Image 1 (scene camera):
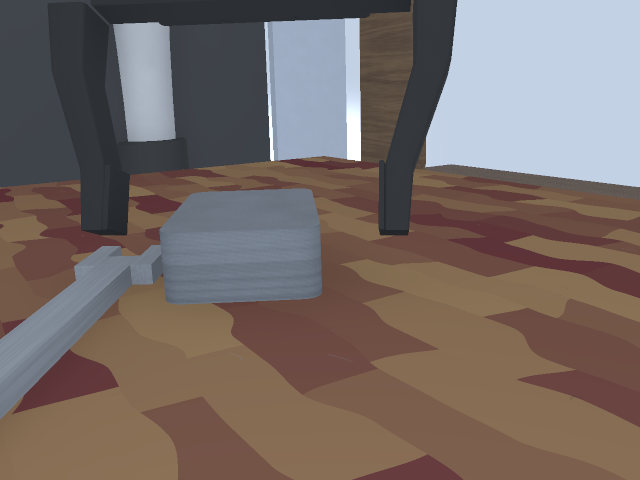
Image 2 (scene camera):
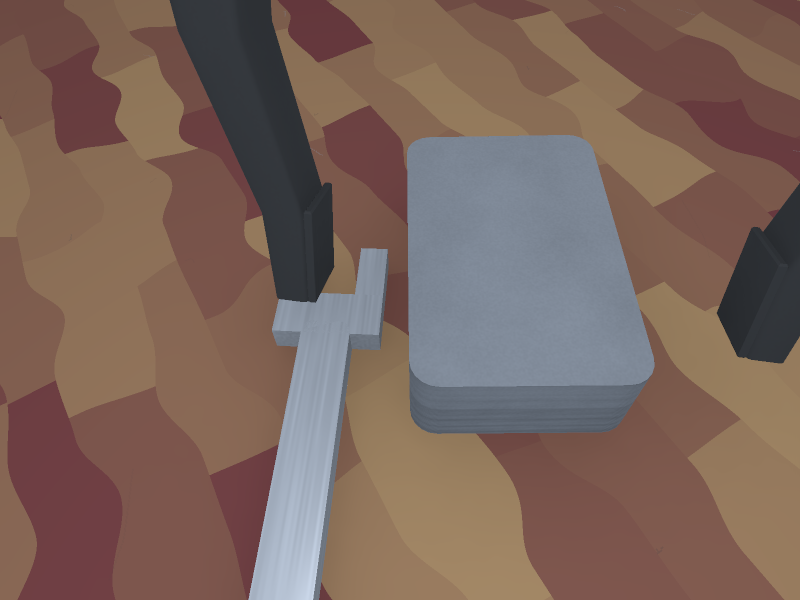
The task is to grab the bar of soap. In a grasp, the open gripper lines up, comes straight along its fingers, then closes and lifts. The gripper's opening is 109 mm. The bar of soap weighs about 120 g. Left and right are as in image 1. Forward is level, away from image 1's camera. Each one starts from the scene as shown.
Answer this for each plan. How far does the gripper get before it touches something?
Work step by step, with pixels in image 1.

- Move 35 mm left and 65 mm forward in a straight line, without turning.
Path of the gripper's tip: (245, 232) to (190, 205)
Height above the table: 20 mm to 20 mm
After 53 mm, a finger hits the bar of soap at (314, 207).
Answer: About 53 mm

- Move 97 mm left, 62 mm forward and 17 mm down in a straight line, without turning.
Path of the gripper's tip: (245, 232) to (72, 243)
Height above the table: 20 mm to 3 mm
After 28 mm, a finger hits the bar of soap at (318, 232).
Answer: About 28 mm

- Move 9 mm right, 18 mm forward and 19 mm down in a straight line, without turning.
Path of the gripper's tip: (245, 232) to (273, 265)
Height above the table: 20 mm to 1 mm
After 19 mm, a finger hits the wrench at (151, 245).
Answer: About 19 mm
